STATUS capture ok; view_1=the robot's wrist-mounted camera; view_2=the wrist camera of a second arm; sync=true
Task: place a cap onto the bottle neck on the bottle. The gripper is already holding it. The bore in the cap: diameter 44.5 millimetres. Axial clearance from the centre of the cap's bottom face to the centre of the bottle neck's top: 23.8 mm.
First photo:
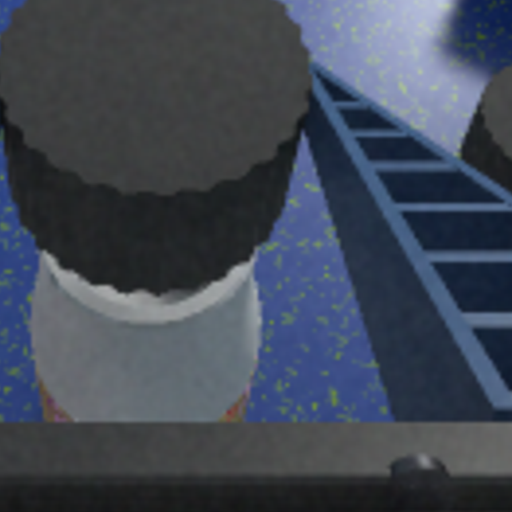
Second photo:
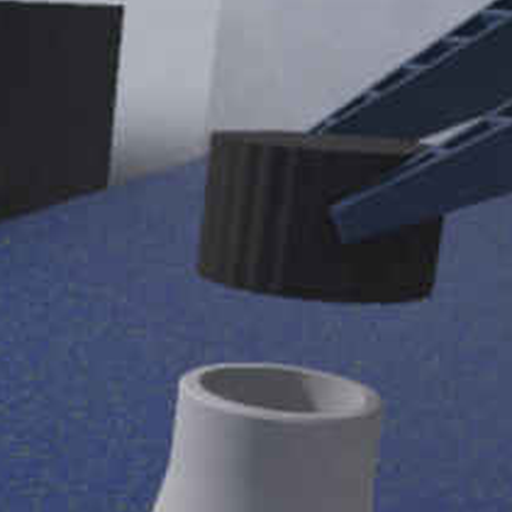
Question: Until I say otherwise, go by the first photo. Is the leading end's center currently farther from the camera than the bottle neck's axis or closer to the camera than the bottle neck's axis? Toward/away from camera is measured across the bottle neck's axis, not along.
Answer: closer

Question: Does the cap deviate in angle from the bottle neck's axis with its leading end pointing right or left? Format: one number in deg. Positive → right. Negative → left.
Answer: -1.2
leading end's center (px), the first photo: (148,165)
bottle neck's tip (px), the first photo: (147,220)
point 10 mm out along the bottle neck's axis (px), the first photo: (147,192)
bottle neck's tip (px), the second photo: (281,388)
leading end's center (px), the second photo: (312,280)
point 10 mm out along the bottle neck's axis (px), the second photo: (287,343)
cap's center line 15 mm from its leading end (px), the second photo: (321,209)
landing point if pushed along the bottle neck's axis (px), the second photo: (296,389)
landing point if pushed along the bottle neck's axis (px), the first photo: (146,236)

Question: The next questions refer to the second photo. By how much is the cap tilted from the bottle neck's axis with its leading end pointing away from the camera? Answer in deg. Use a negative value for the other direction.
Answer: -1.1

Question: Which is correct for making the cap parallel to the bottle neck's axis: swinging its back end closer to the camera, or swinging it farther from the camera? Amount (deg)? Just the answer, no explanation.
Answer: 1.1 degrees closer
